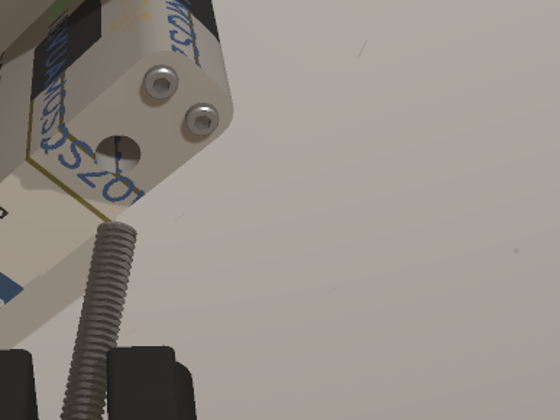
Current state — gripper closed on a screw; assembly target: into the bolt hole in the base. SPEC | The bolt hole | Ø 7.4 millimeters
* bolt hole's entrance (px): (117, 154)
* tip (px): (117, 229)
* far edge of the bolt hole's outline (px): (118, 173)
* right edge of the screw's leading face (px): (137, 232)
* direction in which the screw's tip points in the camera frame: [0.18, -0.92, 0.36]
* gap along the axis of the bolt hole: 19.8 mm
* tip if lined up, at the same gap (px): (121, 233)
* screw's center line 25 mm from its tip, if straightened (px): (122, 357)
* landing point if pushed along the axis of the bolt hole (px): (114, 150)
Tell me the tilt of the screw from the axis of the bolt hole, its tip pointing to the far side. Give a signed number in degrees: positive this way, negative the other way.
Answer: -25
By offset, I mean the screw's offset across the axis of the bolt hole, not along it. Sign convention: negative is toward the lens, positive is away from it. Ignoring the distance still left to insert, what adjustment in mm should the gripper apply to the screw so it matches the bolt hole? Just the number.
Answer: 0.8
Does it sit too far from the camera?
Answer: No.
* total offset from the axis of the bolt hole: 0.9 mm
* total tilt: 28°
